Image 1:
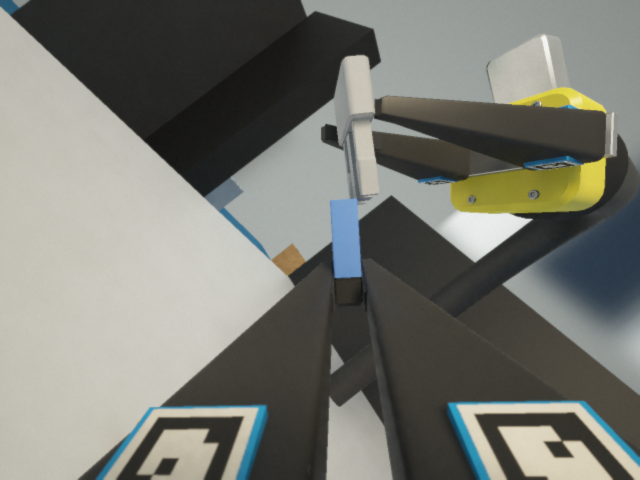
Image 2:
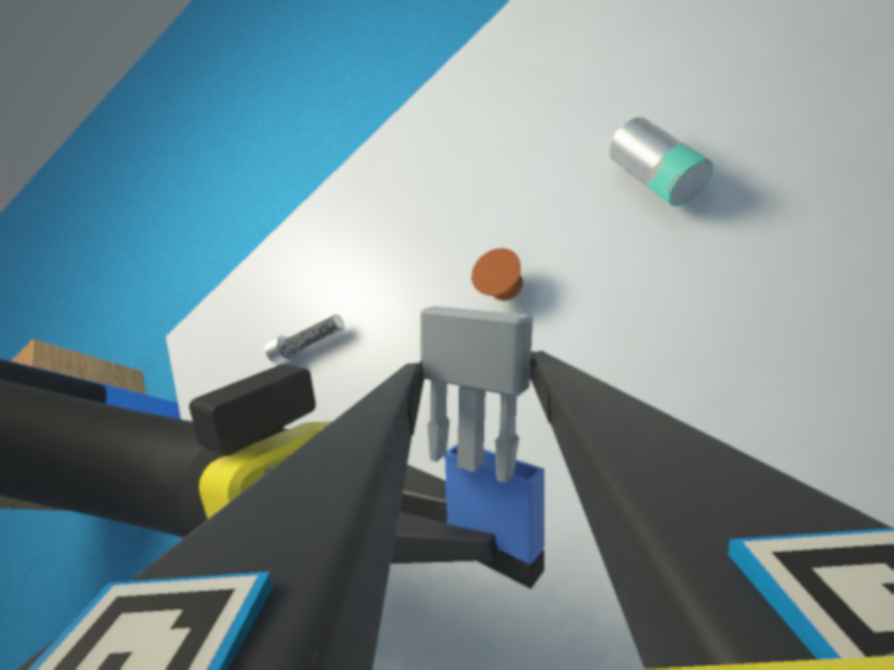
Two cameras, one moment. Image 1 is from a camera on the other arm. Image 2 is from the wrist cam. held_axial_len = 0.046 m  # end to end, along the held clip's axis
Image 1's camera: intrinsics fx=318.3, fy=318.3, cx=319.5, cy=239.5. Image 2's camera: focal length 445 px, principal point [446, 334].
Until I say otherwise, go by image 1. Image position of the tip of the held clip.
[363, 200]
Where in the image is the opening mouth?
[343, 204]
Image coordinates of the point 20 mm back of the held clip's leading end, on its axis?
[357, 148]
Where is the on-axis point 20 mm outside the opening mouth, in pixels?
[340, 152]
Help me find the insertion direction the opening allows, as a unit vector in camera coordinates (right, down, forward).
[0.06, 1.00, 0.00]
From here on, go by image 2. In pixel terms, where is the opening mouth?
[492, 460]
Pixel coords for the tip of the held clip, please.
[470, 466]
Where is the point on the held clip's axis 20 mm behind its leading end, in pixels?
[472, 402]
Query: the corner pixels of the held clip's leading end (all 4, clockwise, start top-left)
[428, 459], [439, 451], [514, 473], [505, 483]
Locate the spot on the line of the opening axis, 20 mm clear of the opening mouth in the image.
[490, 399]
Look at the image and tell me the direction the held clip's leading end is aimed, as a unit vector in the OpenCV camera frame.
[-0.01, 0.98, 0.21]
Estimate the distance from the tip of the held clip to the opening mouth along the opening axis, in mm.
1 mm
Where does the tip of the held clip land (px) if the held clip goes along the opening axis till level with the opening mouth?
[470, 468]
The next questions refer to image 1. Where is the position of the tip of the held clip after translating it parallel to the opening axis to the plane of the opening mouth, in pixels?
[363, 202]
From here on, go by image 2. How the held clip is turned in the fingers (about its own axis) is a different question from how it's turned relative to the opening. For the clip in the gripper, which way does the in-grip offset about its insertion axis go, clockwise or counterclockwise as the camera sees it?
clockwise
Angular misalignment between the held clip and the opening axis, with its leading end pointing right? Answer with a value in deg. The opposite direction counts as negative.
-3.3
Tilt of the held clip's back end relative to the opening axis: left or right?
right
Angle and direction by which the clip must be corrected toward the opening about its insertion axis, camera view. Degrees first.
7.9° clockwise
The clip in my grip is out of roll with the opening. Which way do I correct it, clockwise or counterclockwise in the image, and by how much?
Clockwise, by 7.9°.
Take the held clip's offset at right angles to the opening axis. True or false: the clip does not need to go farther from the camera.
False
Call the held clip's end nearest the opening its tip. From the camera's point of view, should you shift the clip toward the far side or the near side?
The far side
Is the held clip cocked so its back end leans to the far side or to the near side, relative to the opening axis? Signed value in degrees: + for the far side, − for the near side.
+2.2
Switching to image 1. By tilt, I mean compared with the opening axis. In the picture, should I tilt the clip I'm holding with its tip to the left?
Yes
